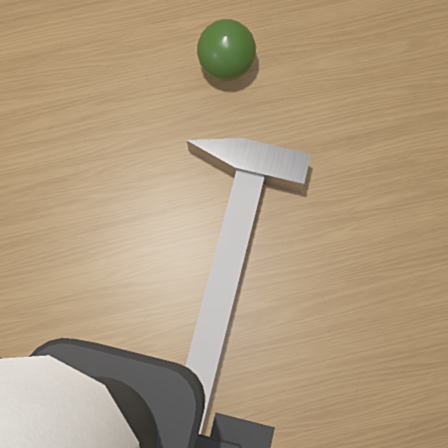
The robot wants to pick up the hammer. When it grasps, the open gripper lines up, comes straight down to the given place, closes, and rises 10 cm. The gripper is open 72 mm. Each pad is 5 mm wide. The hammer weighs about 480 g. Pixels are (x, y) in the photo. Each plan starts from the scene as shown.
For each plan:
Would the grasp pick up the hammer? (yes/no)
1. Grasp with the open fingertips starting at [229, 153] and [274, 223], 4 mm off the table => no
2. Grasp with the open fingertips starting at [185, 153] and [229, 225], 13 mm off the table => no
